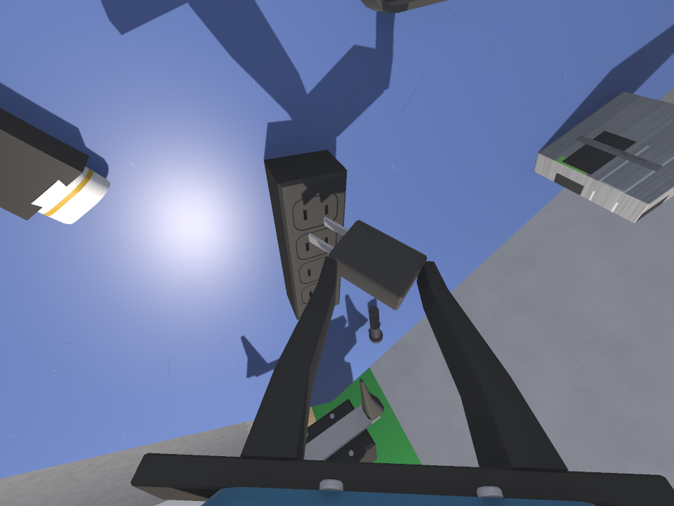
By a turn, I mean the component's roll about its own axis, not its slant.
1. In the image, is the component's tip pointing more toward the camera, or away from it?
Away
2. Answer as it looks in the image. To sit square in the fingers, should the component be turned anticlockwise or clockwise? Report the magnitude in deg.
Clockwise, 4 deg
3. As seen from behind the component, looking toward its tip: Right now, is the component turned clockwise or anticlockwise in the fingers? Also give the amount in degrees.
Anticlockwise, 4 deg
